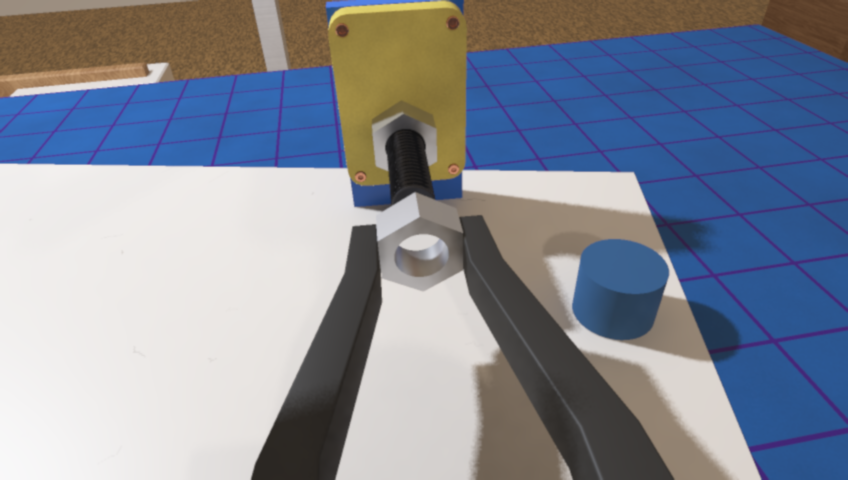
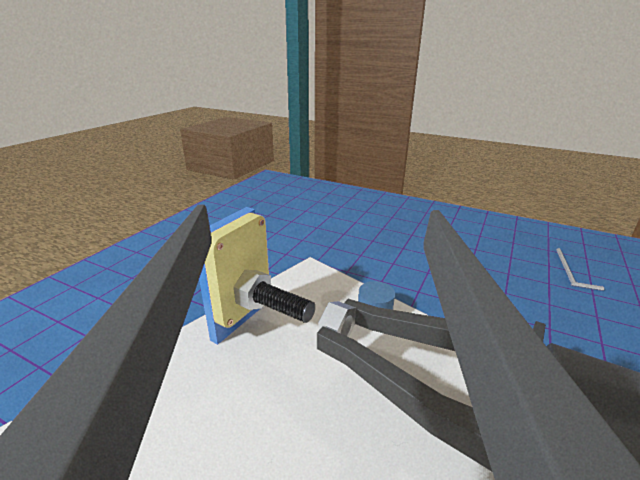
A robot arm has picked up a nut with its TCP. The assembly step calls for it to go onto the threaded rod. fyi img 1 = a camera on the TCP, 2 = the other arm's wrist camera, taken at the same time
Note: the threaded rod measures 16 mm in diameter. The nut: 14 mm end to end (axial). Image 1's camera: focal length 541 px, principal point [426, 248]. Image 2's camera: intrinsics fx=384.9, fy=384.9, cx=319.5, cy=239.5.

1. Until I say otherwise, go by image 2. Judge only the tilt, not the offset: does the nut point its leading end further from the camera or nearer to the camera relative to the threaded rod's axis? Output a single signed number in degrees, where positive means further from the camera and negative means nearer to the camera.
-1

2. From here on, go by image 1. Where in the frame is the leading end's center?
[417, 230]

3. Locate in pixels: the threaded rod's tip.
[413, 205]

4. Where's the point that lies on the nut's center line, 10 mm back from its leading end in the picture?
[420, 249]

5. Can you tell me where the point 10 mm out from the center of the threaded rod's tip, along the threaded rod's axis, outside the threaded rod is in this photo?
[416, 222]

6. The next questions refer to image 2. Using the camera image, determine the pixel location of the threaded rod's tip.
[310, 312]

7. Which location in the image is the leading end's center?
[328, 320]

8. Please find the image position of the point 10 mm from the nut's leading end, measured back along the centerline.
[341, 325]

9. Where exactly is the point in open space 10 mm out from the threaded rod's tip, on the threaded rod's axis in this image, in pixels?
[322, 317]

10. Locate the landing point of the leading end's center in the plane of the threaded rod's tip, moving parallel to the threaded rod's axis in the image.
[309, 312]

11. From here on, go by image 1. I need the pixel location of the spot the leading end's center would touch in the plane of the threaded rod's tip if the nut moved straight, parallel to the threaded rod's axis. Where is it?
[413, 206]

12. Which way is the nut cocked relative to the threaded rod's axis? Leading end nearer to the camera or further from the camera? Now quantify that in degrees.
0°
